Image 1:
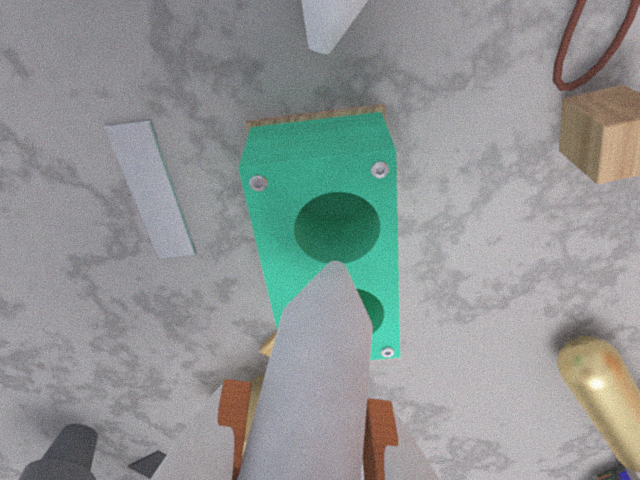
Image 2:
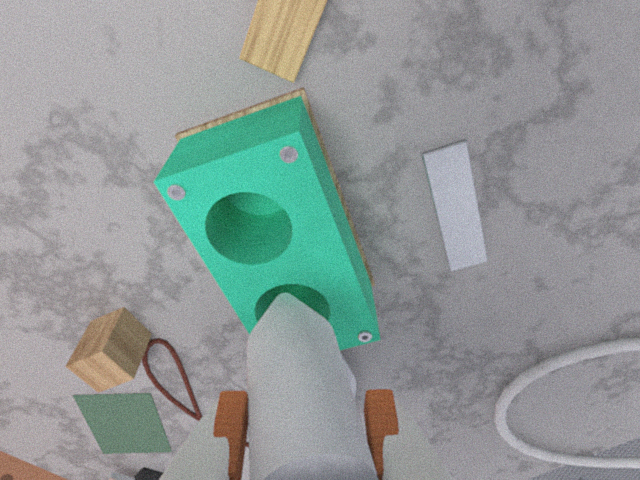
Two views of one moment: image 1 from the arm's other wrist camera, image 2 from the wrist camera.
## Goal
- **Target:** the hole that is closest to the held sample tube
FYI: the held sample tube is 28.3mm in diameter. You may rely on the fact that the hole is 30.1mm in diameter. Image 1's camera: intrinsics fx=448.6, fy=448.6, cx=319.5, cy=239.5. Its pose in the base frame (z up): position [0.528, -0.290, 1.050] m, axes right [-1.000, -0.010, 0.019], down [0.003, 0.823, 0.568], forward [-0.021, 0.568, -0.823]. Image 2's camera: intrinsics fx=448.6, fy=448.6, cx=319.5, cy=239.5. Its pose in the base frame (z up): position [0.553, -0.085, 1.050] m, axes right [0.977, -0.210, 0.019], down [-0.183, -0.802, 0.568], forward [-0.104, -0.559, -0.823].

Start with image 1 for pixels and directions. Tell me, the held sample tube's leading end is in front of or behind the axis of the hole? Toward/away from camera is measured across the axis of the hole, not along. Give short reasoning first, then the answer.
Image 1: tip at [336, 268], hole at [337, 230]
Image 2: tip at [284, 301], hole at [292, 313]
Let g be the gap along the axis, d the offset away from image 1's camera, and s the offset to the right in image 1
s ≈ -1.4 mm
In image 1 it looks 13.3 mm out along the axis: 0.55 g + 0.83 d + 0.01 s = 13.3
In image 2 it looks -4.2 mm out along the axis: 0.69 g - 0.67 d + 0.27 s = -4.2
Solving: g = 6.1 mm, d = 12.0 mm
Final answer: Behind
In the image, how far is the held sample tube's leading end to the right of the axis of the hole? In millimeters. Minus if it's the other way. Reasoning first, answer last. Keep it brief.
Tip at [336, 268], hole at [337, 230]
Gap along the axis ≈ 6.0 mm
Pushed straight in, it lands at [335, 258]
Its miss has a component of 4.0 px to the left
Scale that way ≈ 2.83 px/mm
Offset = 4.0 / 2.83 = 1.4 mm
Final answer: -1.4
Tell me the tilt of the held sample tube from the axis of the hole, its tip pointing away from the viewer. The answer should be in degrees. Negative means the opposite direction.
-5
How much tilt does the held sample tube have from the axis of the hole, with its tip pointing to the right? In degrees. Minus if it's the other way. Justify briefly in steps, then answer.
Tip at [336, 268]
50 mm back along its center line: [313, 398]
If it were straight, that would be at [345, 388]
The difference has a component of 33.7 px to the left
At about 3.8 px/mm, that's 33.7 / 3.8 = 8.9 mm
Its tail end leans asin(8.9 / 50) = 10° that way, so its tip points to the right
Final answer: 10
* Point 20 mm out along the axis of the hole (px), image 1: [340, 265]
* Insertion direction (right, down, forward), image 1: [-0.02, -0.57, 0.82]
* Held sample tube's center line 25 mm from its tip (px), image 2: [291, 344]
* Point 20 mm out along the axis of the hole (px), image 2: [290, 352]
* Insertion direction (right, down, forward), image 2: [-0.02, -0.57, 0.82]
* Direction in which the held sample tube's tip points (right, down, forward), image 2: [-0.16, -0.44, 0.89]
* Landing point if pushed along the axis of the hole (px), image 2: [285, 290]
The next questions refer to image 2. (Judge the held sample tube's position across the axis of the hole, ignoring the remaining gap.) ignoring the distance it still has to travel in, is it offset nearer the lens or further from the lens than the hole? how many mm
nearer the lens, 11.6 mm
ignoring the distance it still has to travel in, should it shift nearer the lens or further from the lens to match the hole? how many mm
further from the lens, 11.6 mm
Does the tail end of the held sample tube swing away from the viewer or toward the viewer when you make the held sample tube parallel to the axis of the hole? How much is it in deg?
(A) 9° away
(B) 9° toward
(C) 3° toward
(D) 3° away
A
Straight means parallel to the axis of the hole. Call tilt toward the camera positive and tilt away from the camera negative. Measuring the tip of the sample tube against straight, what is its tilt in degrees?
-9°
